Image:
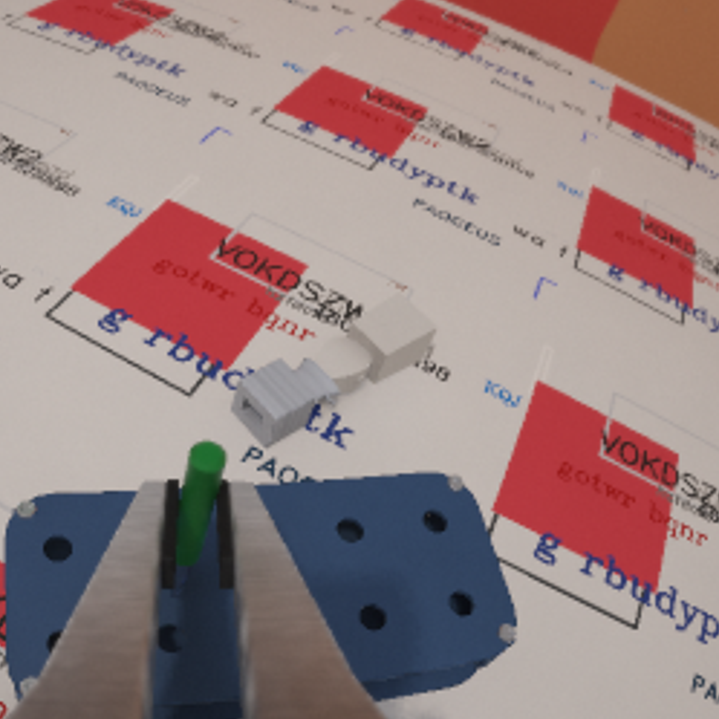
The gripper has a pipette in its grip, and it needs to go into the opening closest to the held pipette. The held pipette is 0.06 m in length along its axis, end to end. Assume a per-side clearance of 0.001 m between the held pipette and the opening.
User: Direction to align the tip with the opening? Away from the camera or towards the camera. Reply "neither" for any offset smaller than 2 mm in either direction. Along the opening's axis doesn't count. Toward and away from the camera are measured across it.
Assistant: towards

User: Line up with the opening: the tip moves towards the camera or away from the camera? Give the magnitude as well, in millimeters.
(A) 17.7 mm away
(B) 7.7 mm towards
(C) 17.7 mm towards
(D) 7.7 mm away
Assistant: B

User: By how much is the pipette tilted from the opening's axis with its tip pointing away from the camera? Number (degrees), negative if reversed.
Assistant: 0

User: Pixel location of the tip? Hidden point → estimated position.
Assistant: (174, 596)

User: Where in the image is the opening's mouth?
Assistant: (171, 638)

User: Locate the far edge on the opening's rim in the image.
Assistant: (174, 624)

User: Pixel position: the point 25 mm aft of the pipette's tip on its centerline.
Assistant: (186, 547)

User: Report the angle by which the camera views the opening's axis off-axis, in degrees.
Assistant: 21

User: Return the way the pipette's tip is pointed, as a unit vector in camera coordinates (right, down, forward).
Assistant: [-0.13, 0.69, 0.72]

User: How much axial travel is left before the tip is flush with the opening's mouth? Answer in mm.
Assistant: 7.0 mm

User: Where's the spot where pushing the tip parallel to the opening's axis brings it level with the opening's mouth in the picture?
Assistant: (171, 607)
